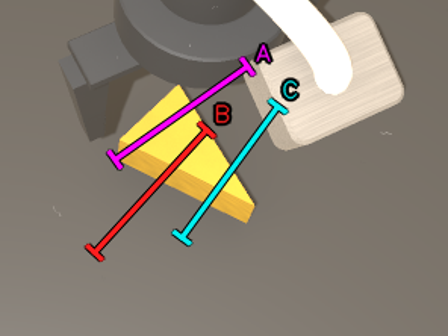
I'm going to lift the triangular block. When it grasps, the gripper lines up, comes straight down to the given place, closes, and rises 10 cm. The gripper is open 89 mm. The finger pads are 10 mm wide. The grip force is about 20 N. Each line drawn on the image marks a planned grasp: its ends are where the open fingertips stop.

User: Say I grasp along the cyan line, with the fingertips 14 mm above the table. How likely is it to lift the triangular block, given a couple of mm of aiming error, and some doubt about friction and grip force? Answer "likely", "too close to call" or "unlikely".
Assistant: likely
